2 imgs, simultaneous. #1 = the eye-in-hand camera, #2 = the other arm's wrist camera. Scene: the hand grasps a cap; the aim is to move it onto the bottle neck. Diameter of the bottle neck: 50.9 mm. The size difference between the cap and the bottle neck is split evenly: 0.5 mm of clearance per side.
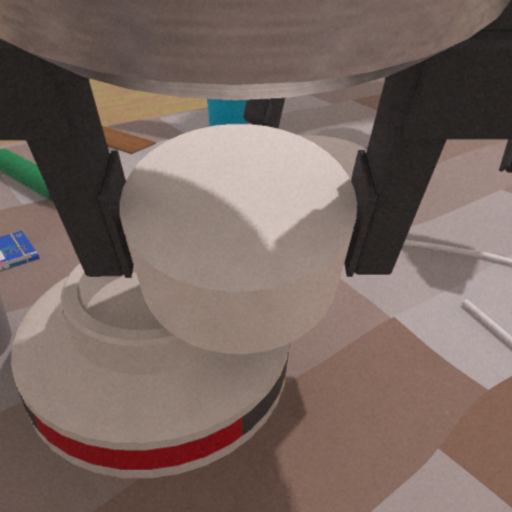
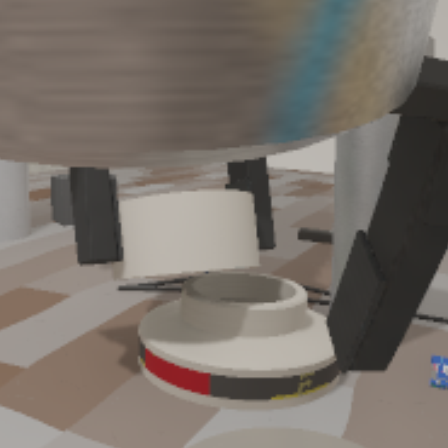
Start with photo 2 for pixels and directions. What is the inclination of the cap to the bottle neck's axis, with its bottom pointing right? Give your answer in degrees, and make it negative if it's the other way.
+8

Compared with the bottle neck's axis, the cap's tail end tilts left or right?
Left

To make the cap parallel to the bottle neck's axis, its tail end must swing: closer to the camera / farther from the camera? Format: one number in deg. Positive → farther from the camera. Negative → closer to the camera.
-14

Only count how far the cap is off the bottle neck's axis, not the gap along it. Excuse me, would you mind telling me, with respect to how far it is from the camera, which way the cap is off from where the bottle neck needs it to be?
Too near the camera

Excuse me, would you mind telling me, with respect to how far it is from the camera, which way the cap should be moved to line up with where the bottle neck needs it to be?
Farther from the camera

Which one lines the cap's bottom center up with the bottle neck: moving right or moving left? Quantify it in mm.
22.8 mm right
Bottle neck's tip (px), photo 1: (151, 280)
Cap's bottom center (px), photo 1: (239, 265)
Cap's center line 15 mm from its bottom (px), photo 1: (239, 229)
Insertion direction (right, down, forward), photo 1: [-0.03, 0.82, 0.58]
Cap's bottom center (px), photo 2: (186, 273)
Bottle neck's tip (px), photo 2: (244, 287)
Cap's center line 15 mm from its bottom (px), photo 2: (182, 233)
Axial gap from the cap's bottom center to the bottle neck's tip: 7.8 mm
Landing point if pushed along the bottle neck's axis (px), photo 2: (186, 292)
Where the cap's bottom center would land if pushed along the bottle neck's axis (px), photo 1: (239, 287)
